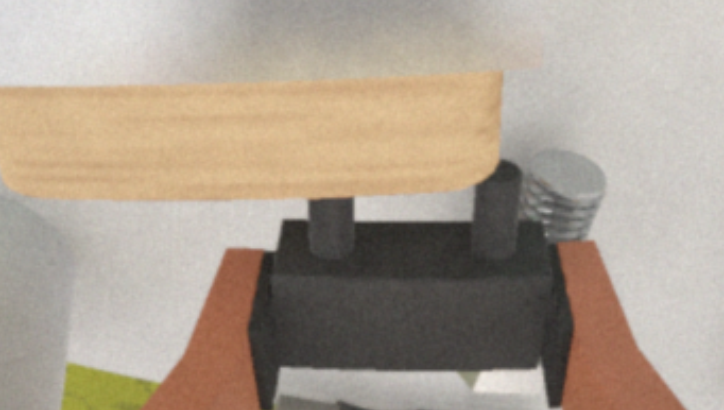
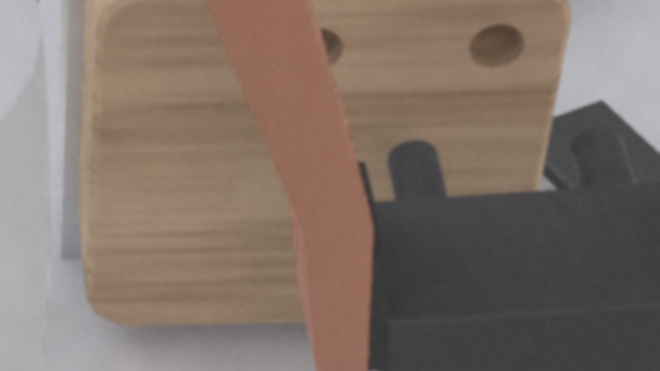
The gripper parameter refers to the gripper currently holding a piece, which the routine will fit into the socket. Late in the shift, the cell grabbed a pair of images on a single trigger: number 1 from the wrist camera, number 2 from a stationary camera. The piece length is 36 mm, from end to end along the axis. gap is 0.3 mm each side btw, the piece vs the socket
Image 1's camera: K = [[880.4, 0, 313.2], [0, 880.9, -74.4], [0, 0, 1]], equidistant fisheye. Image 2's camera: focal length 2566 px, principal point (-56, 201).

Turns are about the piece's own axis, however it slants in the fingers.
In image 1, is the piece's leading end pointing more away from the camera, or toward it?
toward

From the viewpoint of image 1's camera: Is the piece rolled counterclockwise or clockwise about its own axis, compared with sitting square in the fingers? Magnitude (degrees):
1° clockwise

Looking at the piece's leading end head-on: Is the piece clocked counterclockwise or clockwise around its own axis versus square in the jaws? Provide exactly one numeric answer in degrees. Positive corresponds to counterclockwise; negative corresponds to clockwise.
-1

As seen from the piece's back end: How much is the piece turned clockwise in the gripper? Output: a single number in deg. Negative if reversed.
-1
